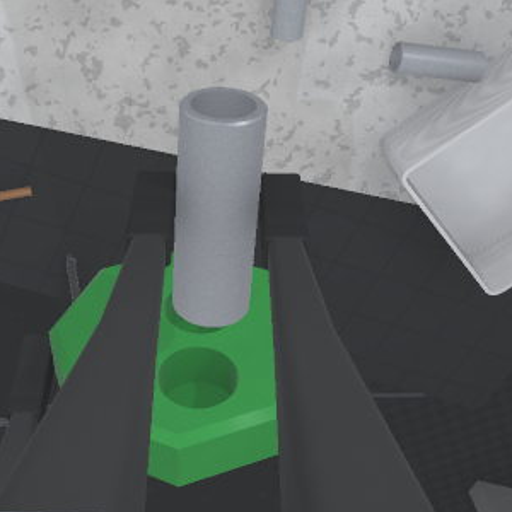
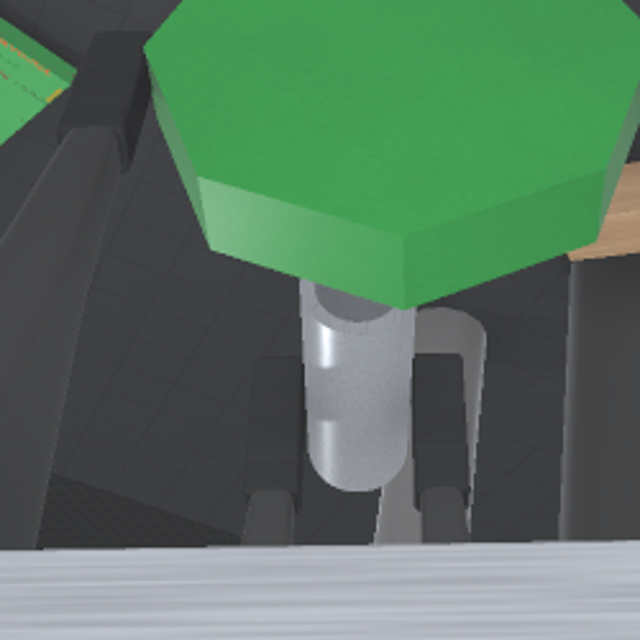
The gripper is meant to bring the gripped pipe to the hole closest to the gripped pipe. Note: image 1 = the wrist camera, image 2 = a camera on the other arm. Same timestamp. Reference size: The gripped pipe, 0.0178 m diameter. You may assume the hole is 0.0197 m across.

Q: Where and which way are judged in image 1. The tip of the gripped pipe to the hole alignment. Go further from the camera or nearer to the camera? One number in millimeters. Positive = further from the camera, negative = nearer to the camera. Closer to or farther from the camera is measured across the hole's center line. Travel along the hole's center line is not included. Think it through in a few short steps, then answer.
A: Image 1: leading end at [210, 301], hole at [198, 376]
Image 2: leading end at [358, 284], hole at [373, 205]
Let g be the gap along the axis, d the offset away from image 1's camera, and s the offset to the right in image 1
s ≈ 2.9 mm
In image 1 it looks 16.8 mm out along the axis: 0.67 g + 0.74 d - 0.01 s = 16.8
In image 2 it looks 11.6 mm out along the axis: 0.68 g - 0.74 d - 0.04 s = 11.6
Solving: g = 21.1 mm, d = 3.6 mm
Answer: -3.6
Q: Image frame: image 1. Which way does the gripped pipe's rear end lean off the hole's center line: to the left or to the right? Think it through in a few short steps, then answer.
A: Leading end at [210, 301]
50 mm back along its center line: [223, 105]
If it were straight, that would be at [213, 113]
The difference has a component of 10.3 px to the right
At about 5.05 px/mm, that's 10.3 / 5.05 = 2.0 mm
Its rear end leans asin(2.0 / 50) = 2° that way, so its leading end points to the left
Answer: right
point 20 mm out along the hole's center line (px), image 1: [198, 316]
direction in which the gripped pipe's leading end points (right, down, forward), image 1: [-0.04, 0.86, 0.51]
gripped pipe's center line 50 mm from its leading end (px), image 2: [358, 445]
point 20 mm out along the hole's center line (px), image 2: [377, 297]
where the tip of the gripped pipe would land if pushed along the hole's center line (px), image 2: [352, 186]
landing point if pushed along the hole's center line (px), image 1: [210, 365]
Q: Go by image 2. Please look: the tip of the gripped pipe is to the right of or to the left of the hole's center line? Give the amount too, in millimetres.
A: left, 2.7 mm
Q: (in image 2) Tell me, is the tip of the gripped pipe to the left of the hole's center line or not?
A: yes
